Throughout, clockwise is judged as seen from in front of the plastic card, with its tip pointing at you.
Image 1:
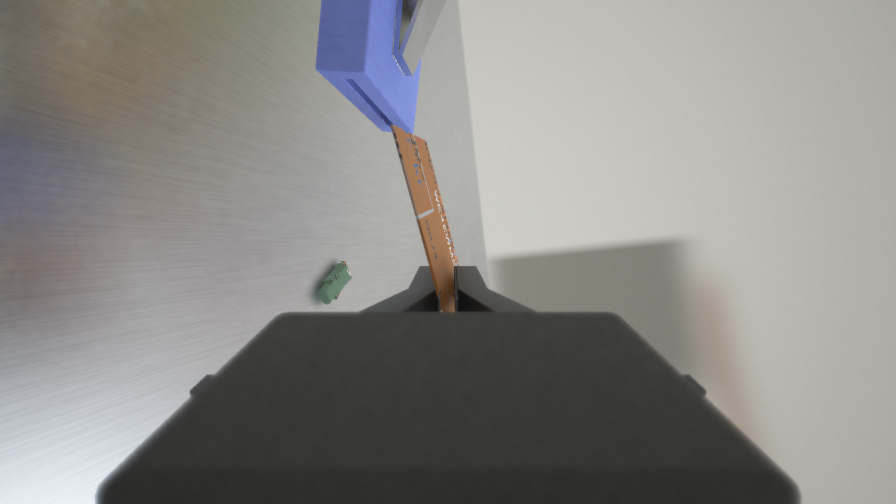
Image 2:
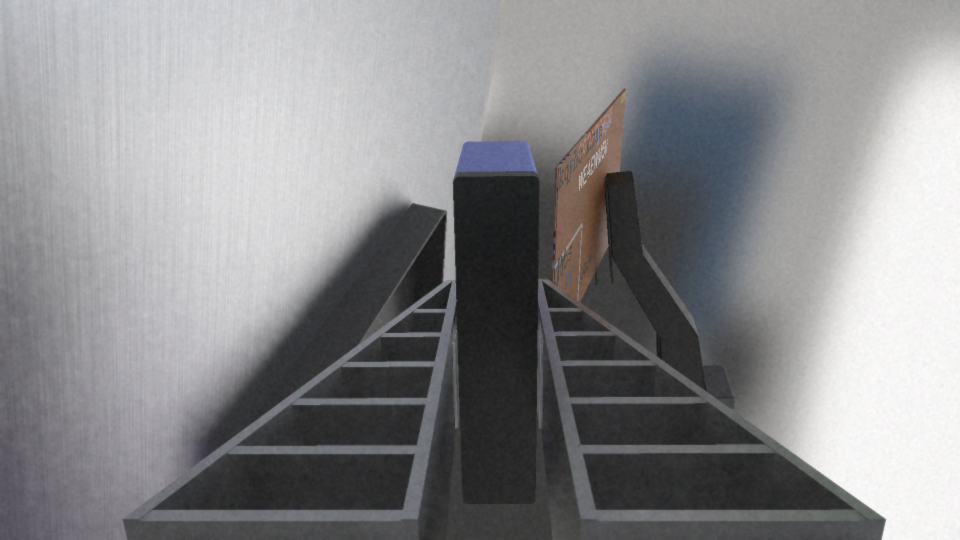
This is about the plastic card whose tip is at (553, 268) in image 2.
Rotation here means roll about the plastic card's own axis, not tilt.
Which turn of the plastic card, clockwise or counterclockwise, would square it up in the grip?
counterclockwise
